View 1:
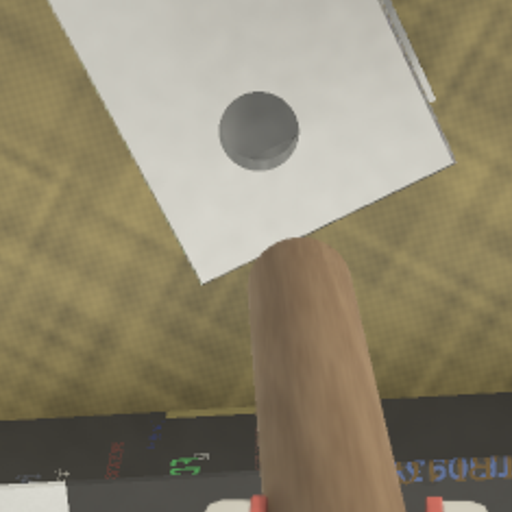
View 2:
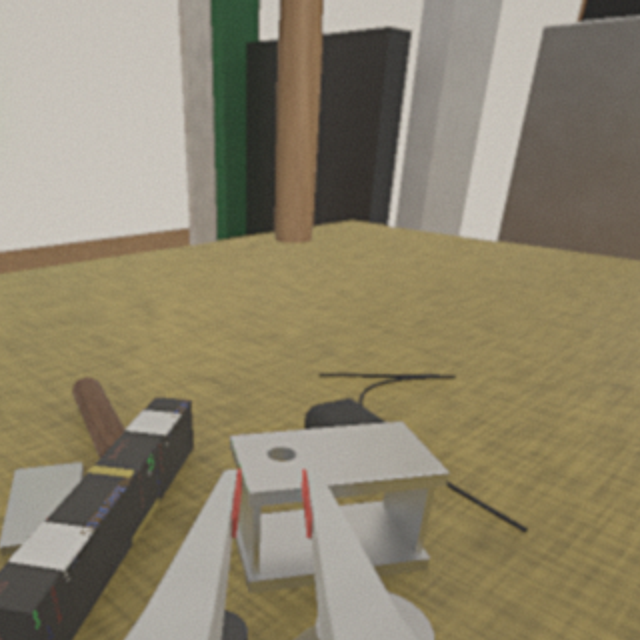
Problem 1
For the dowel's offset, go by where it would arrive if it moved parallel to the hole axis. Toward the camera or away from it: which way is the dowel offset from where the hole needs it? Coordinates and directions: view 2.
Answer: Toward

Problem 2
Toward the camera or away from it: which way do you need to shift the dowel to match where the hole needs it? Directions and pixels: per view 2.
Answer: Away

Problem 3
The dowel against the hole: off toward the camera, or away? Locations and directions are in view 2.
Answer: toward the camera

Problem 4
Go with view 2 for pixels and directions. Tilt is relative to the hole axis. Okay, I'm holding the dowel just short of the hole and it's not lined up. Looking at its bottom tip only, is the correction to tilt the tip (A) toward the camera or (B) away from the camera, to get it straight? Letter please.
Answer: A

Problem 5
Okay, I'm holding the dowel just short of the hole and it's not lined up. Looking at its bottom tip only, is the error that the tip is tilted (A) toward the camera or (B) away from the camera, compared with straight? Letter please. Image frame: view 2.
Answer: B

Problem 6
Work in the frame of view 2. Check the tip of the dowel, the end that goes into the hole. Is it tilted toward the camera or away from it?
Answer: Away from it

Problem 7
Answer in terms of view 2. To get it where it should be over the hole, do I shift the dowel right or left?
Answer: left
